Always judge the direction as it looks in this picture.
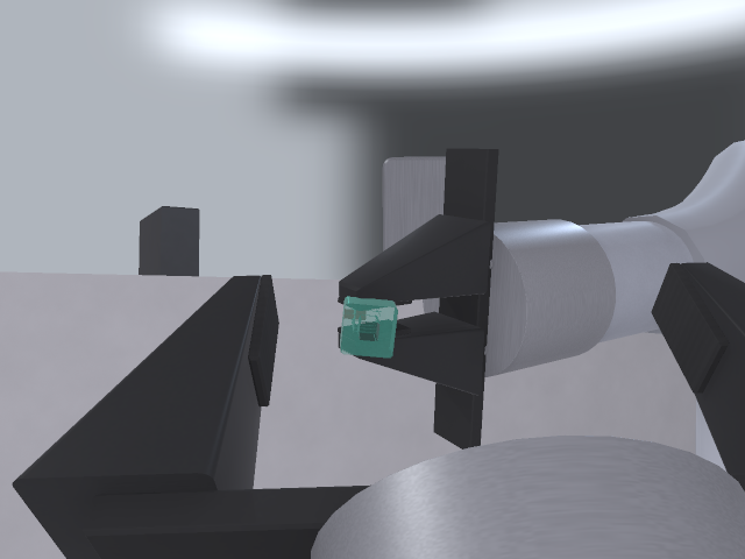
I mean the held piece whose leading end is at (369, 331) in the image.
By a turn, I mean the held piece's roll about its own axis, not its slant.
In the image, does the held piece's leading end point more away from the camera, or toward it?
Toward

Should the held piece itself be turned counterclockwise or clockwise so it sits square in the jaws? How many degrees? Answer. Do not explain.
5.2 deg counterclockwise

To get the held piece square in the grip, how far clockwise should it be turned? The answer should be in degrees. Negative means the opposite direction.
-5.2
